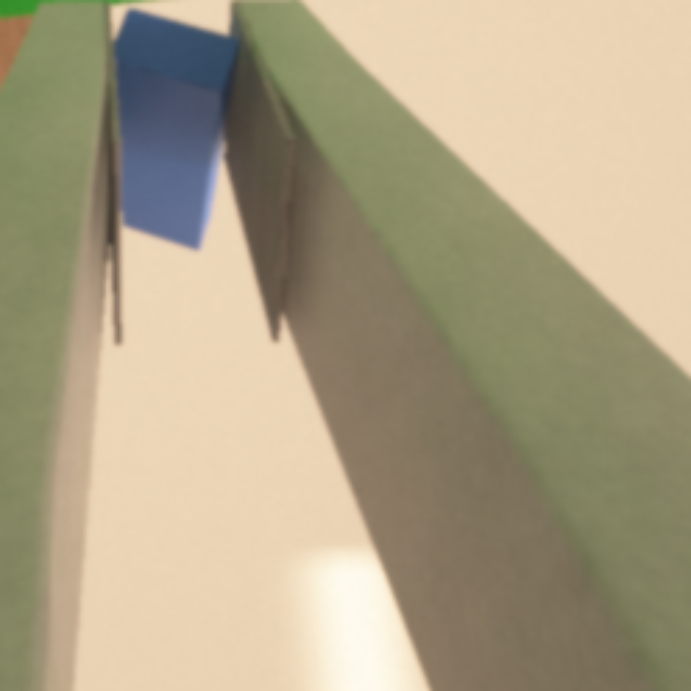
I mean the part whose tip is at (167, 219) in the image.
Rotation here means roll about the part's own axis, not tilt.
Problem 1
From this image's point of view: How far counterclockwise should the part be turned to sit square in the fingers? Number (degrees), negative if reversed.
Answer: 21
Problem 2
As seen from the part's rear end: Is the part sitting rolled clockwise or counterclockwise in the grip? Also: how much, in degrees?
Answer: Clockwise, 21°
